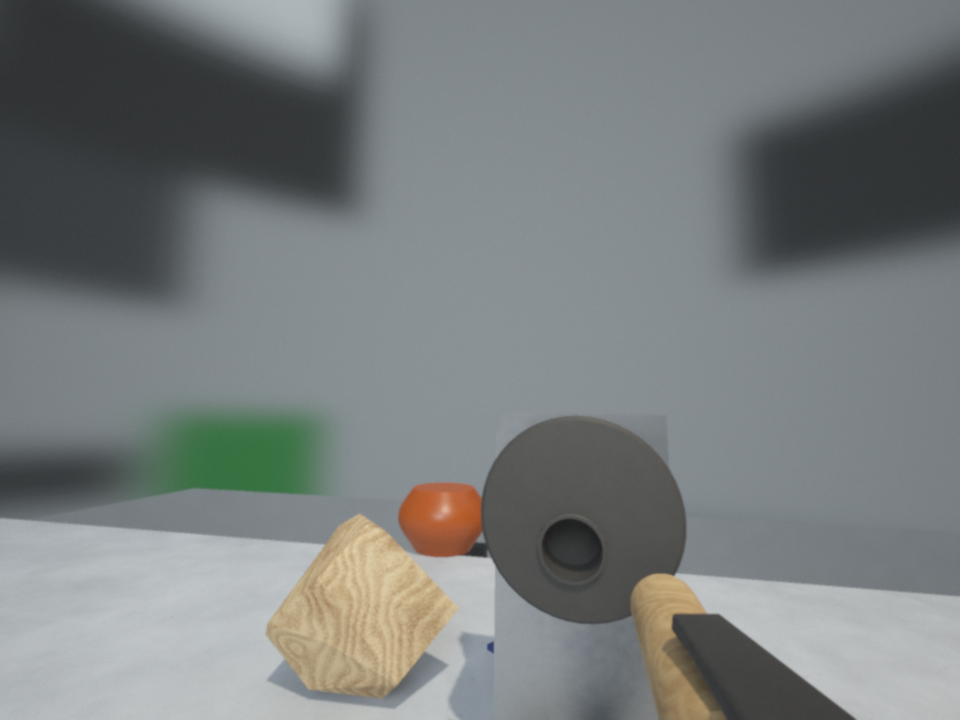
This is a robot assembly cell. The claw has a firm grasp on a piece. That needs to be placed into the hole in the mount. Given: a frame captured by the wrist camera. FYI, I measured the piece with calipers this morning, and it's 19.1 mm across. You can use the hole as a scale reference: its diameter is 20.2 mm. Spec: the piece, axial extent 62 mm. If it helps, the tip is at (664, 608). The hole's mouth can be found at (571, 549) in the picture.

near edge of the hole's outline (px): (565, 518)
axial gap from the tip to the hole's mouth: 11.5 mm
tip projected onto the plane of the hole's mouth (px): (658, 593)
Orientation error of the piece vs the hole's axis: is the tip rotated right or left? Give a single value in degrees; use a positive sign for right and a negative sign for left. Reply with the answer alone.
-0.1
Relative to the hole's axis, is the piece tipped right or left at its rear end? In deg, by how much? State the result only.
right, 0.1 degrees
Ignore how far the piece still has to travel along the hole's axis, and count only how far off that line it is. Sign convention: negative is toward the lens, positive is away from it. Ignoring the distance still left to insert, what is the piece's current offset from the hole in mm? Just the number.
15.5
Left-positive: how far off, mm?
-24.2 mm
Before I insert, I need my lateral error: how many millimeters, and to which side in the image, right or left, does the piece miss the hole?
24.2 mm, right
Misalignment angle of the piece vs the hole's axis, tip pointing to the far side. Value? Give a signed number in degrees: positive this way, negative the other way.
-0.1
